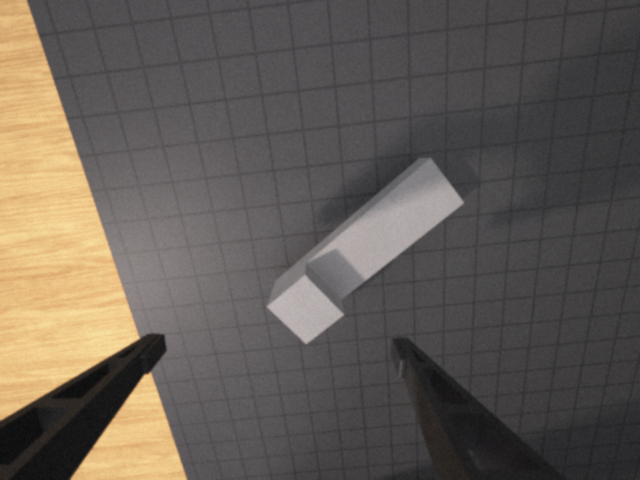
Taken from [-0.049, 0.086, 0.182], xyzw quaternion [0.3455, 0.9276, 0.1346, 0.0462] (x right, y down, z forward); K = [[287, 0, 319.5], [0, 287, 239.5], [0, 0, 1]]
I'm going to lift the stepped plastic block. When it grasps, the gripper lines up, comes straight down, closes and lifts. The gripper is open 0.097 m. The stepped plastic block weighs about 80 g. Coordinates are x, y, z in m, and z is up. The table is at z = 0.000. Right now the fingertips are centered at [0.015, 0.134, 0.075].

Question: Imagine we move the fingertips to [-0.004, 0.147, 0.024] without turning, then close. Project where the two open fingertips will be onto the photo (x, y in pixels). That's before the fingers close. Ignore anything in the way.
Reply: [248, 285] and [409, 288]

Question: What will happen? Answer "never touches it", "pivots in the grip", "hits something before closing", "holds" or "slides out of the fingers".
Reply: slides out of the fingers

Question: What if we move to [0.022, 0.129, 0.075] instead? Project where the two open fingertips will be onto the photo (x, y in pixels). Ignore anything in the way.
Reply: [147, 342] and [371, 346]

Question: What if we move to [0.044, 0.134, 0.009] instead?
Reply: [187, 304] and [333, 307]
